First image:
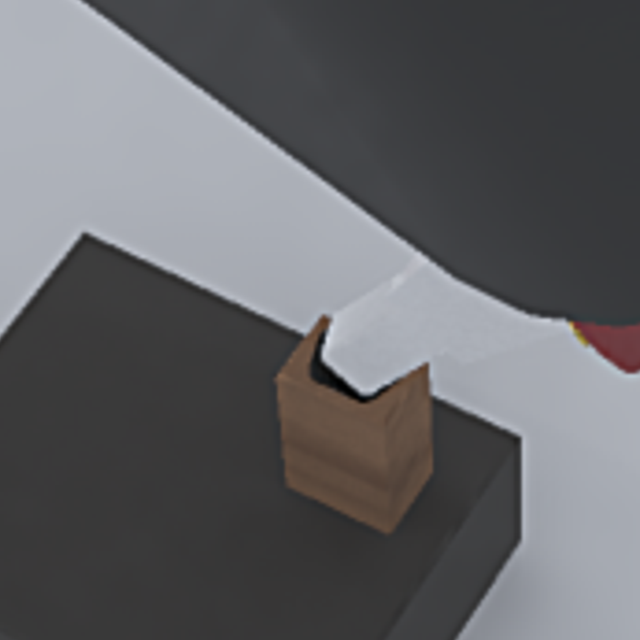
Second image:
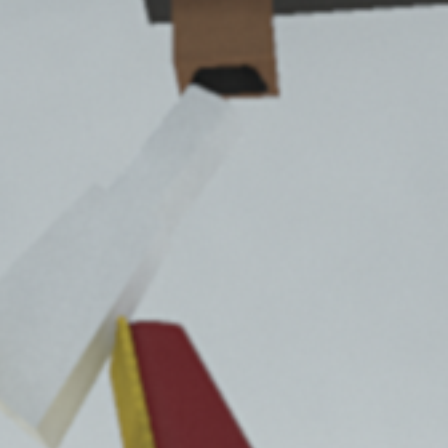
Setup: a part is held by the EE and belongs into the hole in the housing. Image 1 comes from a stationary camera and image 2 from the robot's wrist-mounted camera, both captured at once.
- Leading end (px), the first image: x=355, y=358
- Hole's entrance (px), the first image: x=352, y=368
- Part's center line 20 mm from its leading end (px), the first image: x=447, y=304
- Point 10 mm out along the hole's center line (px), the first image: x=349, y=311
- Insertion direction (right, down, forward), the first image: [-0.06, 0.54, 0.84]
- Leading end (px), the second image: x=214, y=105
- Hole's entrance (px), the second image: x=226, y=80
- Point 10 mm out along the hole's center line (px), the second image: x=229, y=146
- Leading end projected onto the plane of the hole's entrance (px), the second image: x=213, y=73
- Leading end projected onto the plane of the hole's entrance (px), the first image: x=356, y=386
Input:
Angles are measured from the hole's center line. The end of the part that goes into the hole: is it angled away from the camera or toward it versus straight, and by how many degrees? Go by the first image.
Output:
Away from the camera, 20°
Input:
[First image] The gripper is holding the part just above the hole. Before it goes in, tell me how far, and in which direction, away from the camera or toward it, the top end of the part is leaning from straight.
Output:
20 degrees, toward the camera
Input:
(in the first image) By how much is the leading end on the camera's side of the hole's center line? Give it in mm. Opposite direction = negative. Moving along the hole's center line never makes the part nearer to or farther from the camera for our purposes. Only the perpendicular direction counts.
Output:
2
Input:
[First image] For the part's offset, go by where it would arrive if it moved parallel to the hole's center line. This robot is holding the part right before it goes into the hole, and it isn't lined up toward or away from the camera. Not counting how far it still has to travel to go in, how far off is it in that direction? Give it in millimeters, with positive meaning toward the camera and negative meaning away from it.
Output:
+2 mm
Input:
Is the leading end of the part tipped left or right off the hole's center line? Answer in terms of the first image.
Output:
Left
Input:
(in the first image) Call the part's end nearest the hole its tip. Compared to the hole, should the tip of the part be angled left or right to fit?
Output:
Right.
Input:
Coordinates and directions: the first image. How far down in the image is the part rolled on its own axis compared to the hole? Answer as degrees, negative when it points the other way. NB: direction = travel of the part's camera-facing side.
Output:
1
